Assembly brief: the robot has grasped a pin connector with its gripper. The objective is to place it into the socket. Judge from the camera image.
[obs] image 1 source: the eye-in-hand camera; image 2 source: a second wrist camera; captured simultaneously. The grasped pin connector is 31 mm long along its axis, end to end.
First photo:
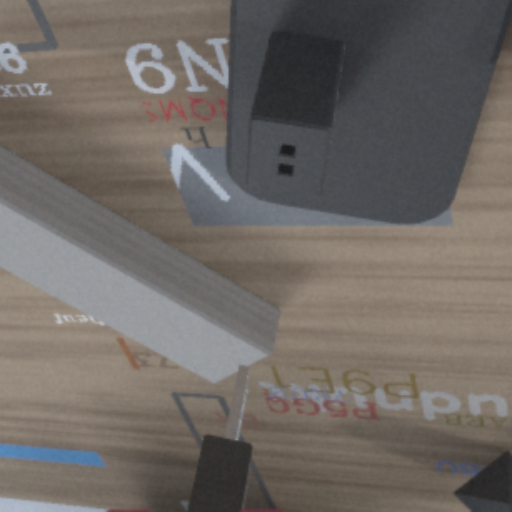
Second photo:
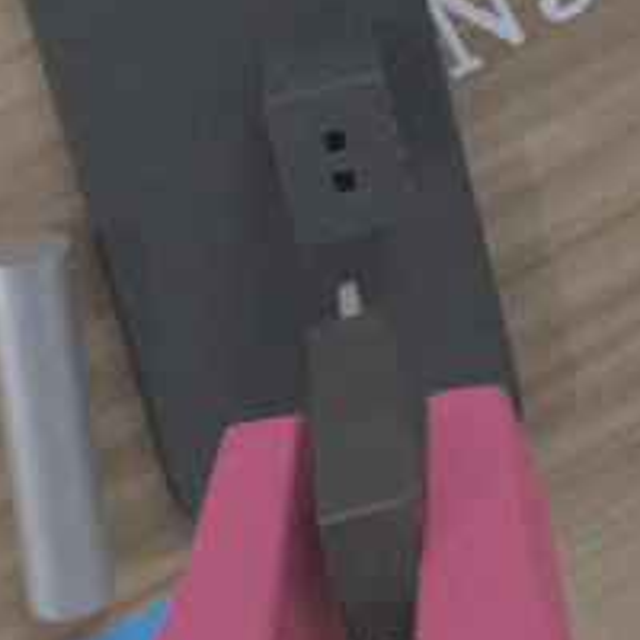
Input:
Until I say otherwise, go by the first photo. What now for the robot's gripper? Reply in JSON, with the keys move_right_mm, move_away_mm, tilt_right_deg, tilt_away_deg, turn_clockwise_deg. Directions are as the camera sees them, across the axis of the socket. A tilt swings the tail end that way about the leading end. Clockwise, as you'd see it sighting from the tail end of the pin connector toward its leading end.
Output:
{"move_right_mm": 0.0, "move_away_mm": 0.0, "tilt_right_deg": 0, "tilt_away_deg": 0, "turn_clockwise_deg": 0}
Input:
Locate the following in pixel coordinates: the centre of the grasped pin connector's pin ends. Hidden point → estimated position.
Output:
(243, 376)
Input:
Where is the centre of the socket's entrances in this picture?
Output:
(286, 160)
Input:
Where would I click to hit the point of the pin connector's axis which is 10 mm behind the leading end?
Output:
(224, 473)
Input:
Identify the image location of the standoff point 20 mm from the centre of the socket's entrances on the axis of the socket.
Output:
(259, 297)
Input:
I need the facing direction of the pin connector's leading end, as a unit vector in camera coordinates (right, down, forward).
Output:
[0.21, -0.70, 0.68]
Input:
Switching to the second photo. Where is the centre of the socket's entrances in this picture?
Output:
(340, 163)
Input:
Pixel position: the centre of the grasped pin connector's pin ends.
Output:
(354, 316)
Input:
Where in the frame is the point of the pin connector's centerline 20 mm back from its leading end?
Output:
(370, 472)
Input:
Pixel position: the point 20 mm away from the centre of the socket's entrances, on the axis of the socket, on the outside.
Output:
(349, 259)
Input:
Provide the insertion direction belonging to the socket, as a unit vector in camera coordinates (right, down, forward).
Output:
[-0.13, -0.21, 0.97]
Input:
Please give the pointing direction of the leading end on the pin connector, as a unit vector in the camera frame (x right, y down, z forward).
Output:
[-0.13, -0.21, 0.97]
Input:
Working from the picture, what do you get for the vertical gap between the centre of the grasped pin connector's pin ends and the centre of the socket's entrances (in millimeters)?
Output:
29
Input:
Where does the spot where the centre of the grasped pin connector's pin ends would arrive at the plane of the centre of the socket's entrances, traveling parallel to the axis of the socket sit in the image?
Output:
(339, 163)
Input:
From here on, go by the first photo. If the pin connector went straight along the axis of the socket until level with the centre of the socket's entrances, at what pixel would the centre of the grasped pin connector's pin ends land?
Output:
(286, 160)
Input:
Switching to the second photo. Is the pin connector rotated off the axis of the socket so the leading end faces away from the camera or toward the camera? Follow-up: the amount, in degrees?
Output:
0.0 degrees
